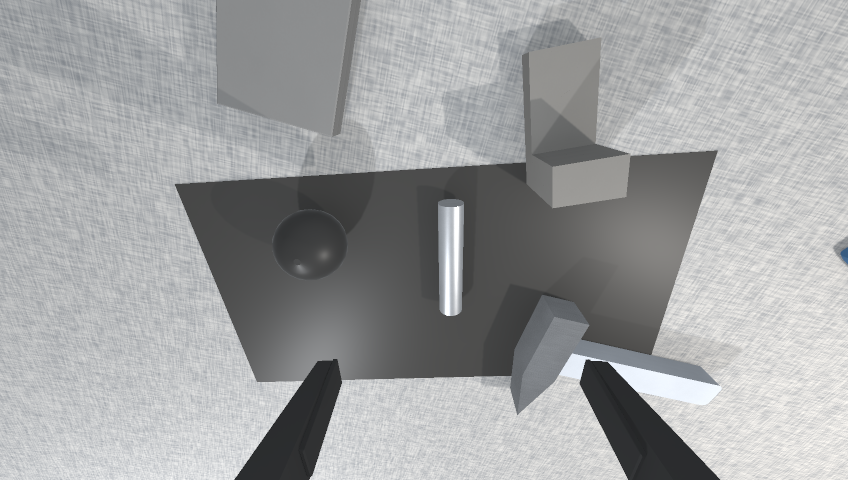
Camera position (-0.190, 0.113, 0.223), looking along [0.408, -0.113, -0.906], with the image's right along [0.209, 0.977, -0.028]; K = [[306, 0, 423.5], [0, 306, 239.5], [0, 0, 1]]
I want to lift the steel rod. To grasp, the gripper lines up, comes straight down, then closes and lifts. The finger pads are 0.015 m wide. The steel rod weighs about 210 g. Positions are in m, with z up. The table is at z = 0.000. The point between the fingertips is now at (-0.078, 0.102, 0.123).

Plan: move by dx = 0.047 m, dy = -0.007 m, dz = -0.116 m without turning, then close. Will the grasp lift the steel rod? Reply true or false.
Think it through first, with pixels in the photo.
Open fingertips: (387, 302) and (513, 301)
Their height above the table: 0.007 m
Way in: clear.
The fingers overlap it by 0.013 m from their tips.
Width at the pads: 0.018 m
Once gripped, the pads press on it head-on.
Weight: about 210 g
Center of mass: (450, 260), 0.043 m horizontally from the middle of where it's gripped
The pads can hold that.
Answer: true
